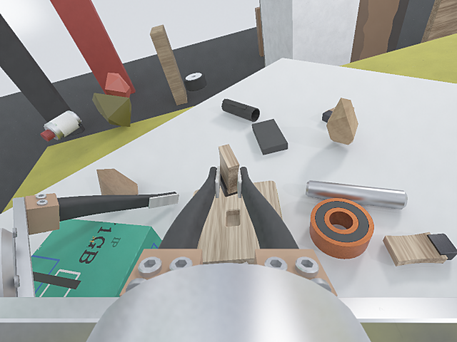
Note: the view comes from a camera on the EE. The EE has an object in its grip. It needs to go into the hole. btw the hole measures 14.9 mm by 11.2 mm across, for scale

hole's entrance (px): x=232, y=217
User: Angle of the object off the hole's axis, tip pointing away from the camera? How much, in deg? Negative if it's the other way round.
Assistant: 10
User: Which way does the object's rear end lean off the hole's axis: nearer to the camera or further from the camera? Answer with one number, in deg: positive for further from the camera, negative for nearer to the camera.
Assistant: -10
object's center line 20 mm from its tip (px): x=228, y=170
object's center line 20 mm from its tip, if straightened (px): x=222, y=167
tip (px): x=228, y=188
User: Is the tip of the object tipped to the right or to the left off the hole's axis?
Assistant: left
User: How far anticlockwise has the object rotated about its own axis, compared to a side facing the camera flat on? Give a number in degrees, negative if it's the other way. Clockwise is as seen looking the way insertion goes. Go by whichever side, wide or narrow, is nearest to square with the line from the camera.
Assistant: 20
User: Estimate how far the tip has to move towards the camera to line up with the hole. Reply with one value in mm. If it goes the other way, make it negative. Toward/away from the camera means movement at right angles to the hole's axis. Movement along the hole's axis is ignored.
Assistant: 4
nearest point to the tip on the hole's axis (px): x=224, y=193
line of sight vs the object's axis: 35°
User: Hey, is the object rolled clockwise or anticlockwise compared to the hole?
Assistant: anticlockwise
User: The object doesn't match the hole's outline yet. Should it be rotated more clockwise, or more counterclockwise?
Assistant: It should be rotated more clockwise.
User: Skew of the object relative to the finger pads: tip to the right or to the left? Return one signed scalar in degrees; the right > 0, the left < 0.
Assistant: 0
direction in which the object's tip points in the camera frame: [0.00, 0.63, 0.77]
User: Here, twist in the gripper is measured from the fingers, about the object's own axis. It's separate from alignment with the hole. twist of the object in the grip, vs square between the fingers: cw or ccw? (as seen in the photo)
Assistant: ccw
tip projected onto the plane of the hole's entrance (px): x=235, y=212
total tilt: 13°
